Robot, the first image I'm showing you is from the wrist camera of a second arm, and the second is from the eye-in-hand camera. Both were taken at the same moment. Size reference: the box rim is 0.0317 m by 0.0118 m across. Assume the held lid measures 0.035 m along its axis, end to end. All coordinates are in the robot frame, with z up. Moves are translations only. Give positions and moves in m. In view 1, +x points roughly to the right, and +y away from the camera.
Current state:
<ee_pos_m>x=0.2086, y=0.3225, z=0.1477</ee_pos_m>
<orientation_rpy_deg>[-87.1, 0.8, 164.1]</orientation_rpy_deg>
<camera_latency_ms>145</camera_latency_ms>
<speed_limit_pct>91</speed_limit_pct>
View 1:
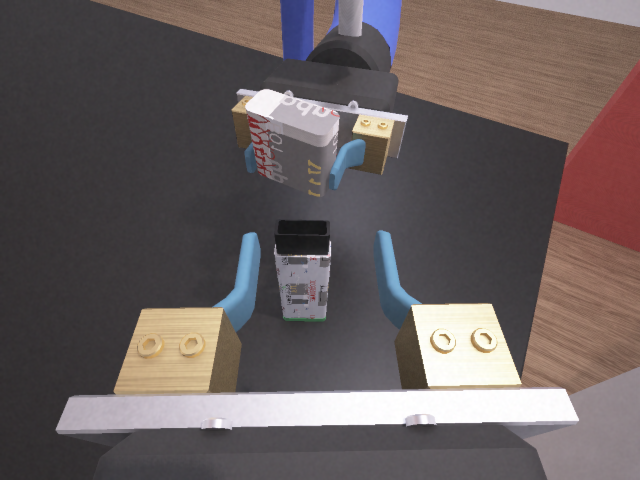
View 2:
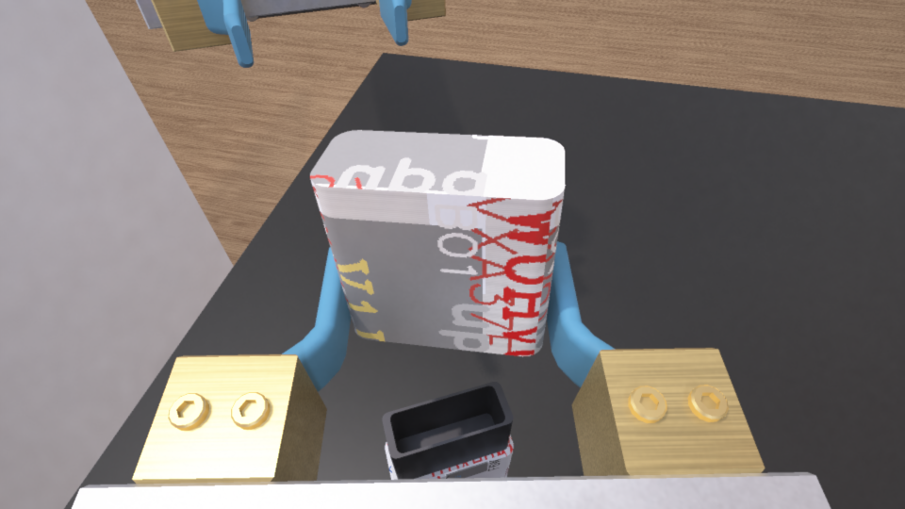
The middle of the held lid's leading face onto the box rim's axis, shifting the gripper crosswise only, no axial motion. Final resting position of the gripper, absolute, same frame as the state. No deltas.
x=0.2109, y=0.3253, z=0.1477
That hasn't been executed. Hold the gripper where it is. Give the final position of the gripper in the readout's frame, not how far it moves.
x=0.2086, y=0.3225, z=0.1477
